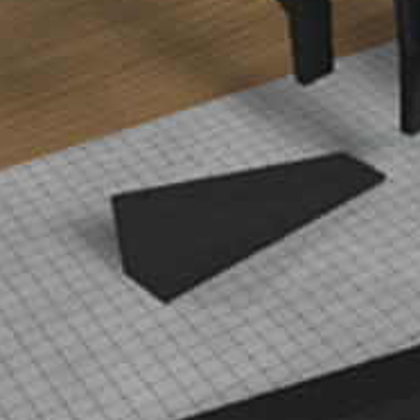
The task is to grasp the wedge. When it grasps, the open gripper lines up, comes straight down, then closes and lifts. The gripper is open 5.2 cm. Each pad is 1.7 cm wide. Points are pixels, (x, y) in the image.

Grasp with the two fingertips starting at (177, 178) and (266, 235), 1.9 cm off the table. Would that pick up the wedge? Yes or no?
Yes
